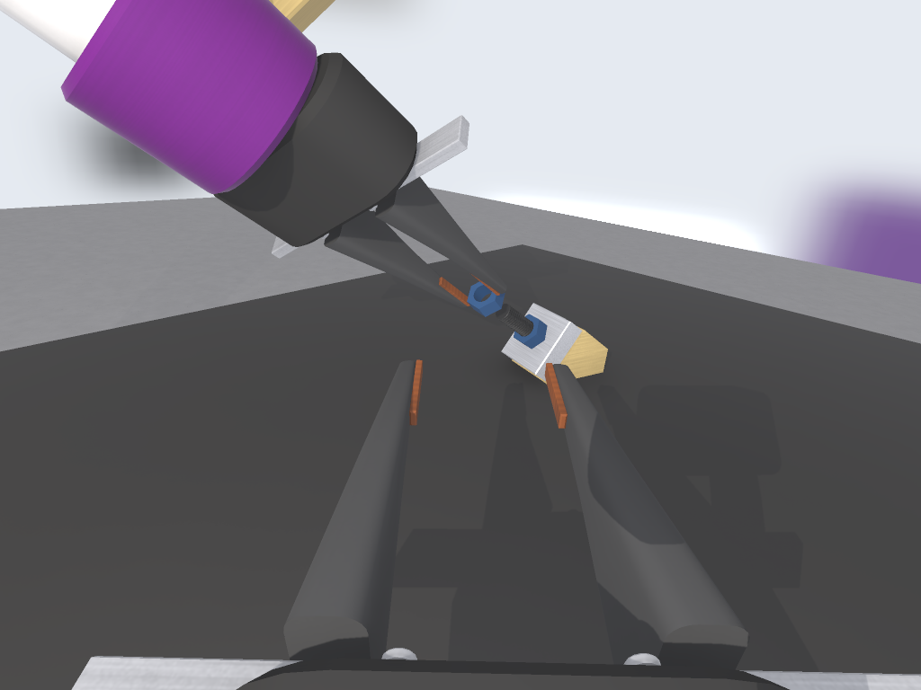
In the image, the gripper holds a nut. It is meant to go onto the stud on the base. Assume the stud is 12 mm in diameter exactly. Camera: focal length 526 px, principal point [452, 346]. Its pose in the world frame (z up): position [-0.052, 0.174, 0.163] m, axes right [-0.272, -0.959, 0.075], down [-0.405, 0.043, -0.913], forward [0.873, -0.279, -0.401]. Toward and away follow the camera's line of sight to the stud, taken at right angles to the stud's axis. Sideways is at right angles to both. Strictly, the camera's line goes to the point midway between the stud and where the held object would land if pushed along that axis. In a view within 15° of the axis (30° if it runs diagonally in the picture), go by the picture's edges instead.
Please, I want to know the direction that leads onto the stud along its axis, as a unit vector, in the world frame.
[0.21, -0.80, -0.56]

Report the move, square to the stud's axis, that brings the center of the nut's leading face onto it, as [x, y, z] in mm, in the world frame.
[1.3, 0.4, -0.1]

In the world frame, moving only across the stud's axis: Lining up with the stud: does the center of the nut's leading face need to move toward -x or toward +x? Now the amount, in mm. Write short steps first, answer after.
Move toward the bottom of the picture ≈ 0.2 mm, along [-0.07, 0.56, -0.82]
Move away from the viewer ≈ 1.4 mm, along [0.98, 0.21, 0.06]
x: 0.2 × -0.07 + 1.4 × 0.98 = 1.4 mm
Answer: +x, 1.4 mm

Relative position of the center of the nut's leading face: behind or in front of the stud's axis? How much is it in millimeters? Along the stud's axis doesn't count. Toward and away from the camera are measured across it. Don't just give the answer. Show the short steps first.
Leading end at [489, 301], stud at [502, 311]
Gap along the axis ≈ 14.6 mm
Pushed straight on, it lands at [503, 311]
Its miss has a component of 1.4 px toward the viewer
Scale that way ≈ 1.03 px/mm
Offset = 1.4 / 1.03 = 1.4 mm
Answer: in front, 1.4 mm

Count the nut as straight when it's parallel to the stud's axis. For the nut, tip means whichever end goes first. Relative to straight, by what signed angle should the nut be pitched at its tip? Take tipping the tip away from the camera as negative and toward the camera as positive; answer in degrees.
+10°

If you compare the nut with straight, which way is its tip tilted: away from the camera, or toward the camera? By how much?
Away from the camera, 10 degrees

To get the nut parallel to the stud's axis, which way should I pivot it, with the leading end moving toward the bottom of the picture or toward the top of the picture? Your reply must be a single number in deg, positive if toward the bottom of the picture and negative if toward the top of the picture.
-10

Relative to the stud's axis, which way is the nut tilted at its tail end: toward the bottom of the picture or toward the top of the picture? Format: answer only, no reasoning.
up
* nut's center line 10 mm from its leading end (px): [482, 293]
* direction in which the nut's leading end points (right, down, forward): [0.46, 0.44, 0.77]
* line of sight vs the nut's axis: 41°
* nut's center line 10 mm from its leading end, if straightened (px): [479, 294]
